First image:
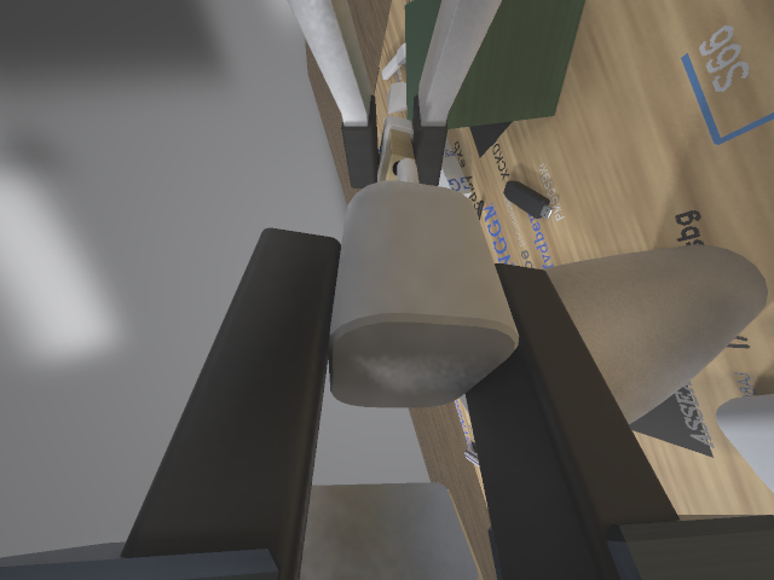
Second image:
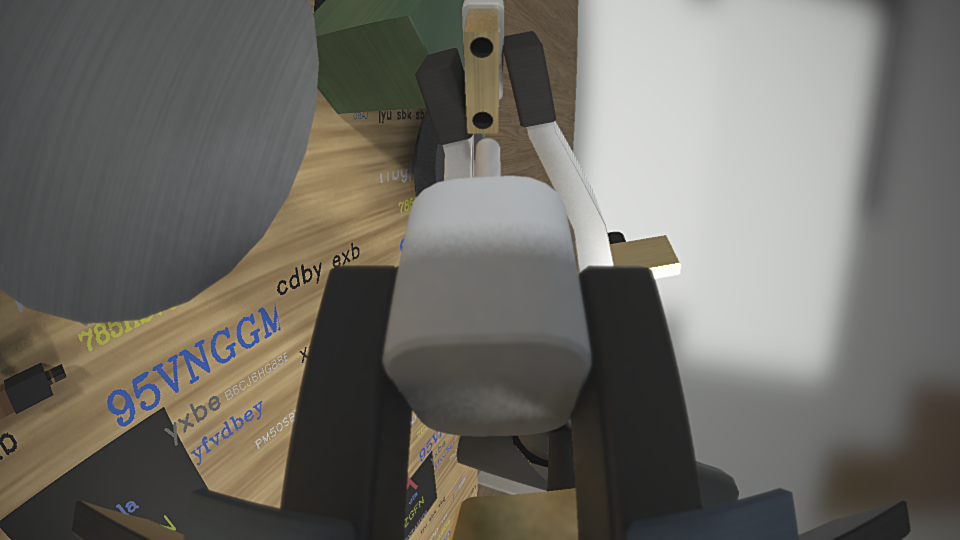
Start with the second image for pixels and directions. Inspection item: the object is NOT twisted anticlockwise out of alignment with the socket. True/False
False
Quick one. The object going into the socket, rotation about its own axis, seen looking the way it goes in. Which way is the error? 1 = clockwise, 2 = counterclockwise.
2
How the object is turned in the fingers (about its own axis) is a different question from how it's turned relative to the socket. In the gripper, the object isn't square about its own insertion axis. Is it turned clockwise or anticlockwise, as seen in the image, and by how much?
anticlockwise, 4°
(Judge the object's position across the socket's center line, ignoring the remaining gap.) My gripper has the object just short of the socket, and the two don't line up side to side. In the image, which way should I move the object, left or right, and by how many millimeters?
Left, 2.2 mm
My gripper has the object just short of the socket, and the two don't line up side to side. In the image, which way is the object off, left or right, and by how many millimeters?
Right, 2.2 mm
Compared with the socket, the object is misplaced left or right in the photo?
Right
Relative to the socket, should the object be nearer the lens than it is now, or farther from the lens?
Nearer
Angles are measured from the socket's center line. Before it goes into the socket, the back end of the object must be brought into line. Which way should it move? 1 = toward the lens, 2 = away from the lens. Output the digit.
2
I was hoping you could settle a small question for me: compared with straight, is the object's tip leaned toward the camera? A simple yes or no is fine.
No
